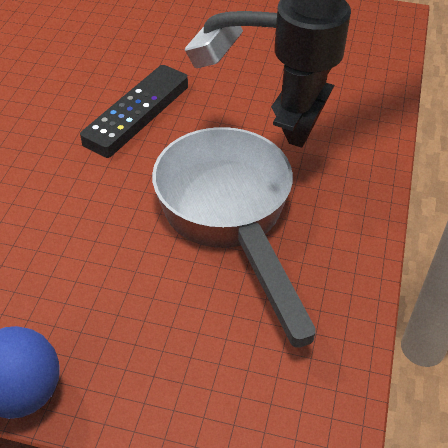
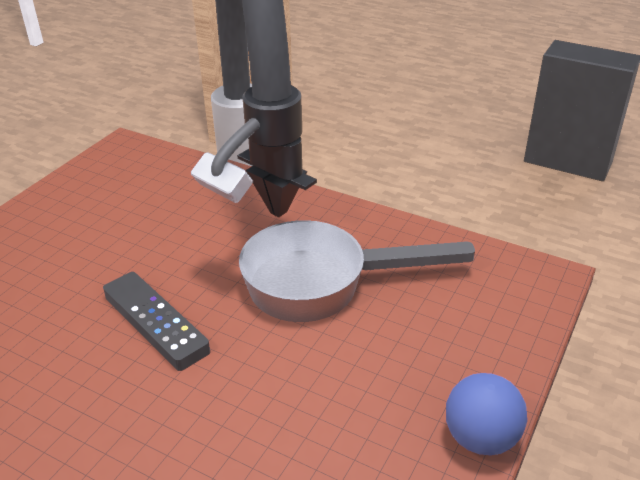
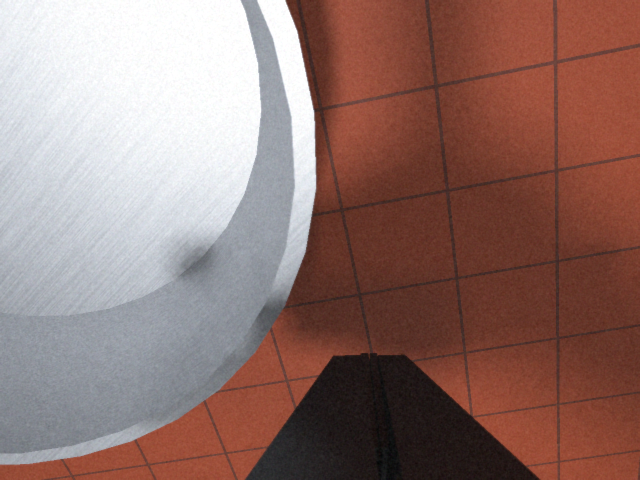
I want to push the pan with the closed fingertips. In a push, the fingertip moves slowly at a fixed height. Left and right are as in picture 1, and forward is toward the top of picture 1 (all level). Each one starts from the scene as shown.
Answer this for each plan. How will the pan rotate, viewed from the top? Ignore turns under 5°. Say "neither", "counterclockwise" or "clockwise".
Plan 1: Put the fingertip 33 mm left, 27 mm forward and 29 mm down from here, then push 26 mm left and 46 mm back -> neither
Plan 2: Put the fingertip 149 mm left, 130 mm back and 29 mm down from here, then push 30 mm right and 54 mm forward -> clockwise
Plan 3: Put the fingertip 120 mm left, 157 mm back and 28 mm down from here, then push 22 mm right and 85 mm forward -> clockwise
